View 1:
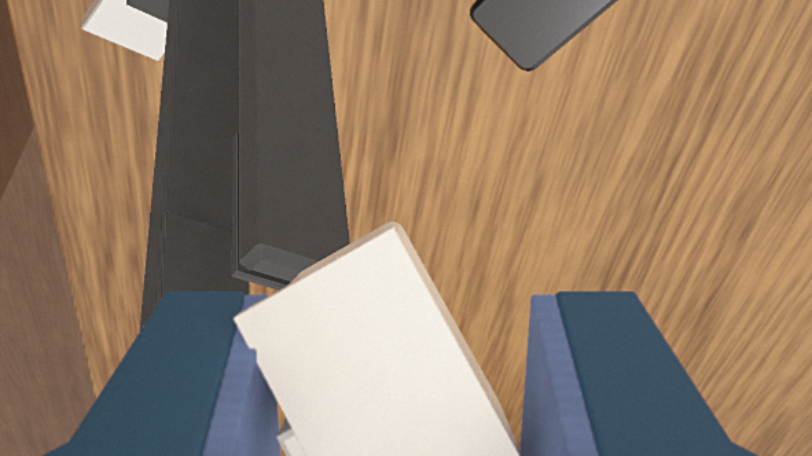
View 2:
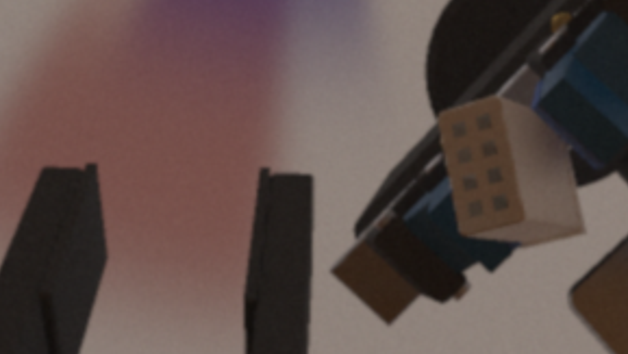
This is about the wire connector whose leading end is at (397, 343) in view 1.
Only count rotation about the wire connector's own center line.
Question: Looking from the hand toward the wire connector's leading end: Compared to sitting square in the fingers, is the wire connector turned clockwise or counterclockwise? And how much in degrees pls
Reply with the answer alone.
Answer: counterclockwise, 29.3°
